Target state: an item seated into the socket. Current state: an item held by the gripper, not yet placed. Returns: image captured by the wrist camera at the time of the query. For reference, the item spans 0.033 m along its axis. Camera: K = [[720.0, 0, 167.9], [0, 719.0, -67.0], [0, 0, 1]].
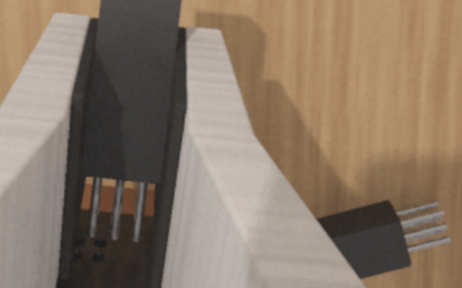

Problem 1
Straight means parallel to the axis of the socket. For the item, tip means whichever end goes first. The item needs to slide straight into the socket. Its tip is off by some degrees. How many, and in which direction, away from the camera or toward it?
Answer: 8 degrees, toward the camera.
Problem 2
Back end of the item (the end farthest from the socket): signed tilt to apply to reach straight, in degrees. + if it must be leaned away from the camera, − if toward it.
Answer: -8°
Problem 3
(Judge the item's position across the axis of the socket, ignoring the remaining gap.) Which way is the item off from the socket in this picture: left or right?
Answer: right
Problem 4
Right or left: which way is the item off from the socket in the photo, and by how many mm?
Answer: Right, 4 mm
